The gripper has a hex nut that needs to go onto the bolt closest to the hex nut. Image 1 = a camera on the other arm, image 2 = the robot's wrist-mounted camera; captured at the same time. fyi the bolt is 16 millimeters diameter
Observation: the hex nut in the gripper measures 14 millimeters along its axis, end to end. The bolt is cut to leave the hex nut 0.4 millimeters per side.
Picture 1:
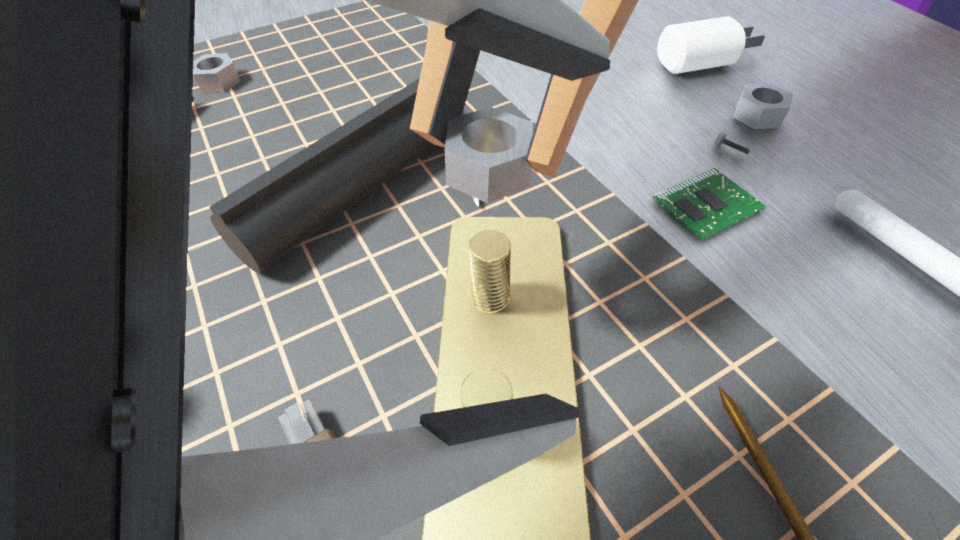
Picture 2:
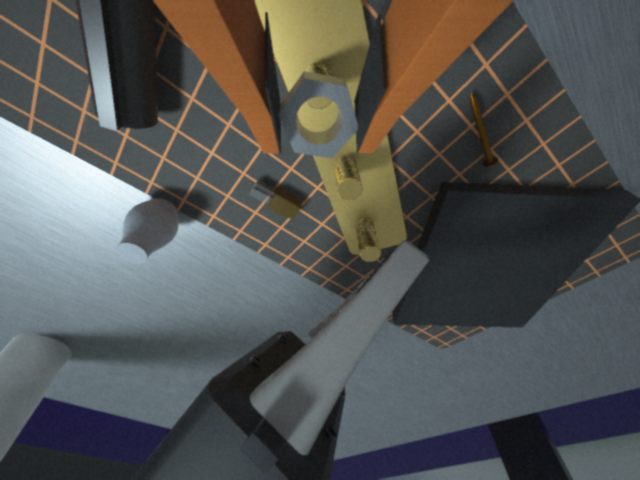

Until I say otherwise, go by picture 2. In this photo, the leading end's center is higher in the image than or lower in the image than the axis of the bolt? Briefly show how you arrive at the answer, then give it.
Leading end at (317, 110), bolt at (318, 92)
Gap along the axis ≈ 32.9 mm
Pushed straight on, it lands at (317, 90)
Its miss has a component of 2.3 px up in the image
Scale that way ≈ 2.26 px/mm
Offset = 2.3 / 2.26 = 1.0 mm
Final answer: higher

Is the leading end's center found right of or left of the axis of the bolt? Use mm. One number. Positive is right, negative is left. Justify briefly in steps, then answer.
Leading end at (317, 110), bolt at (318, 92)
Gap along the axis ≈ 32.9 mm
Pushed straight on, it lands at (317, 90)
Its miss has a component of 1.1 px left
Scale that way ≈ 2.05 px/mm
Offset = 1.1 / 2.05 = 0.5 mm
Final answer: -0.5

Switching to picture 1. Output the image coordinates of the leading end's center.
(488, 171)

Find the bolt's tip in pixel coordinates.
(489, 243)

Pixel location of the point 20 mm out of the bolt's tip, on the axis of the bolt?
(489, 203)

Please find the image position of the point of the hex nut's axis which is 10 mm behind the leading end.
(489, 145)

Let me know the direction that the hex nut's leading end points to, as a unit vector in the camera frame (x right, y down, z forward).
[-0.02, 0.63, 0.78]

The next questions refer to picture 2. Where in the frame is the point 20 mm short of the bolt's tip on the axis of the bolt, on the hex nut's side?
(318, 104)

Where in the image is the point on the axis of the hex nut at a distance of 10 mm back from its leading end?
(318, 118)

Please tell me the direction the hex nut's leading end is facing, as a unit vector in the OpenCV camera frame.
[-0.05, -0.64, 0.77]

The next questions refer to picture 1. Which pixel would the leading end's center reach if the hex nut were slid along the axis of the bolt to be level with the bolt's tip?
(489, 241)

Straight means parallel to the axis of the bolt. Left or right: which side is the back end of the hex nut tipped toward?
Right

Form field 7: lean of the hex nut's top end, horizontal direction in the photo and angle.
Right, 3°
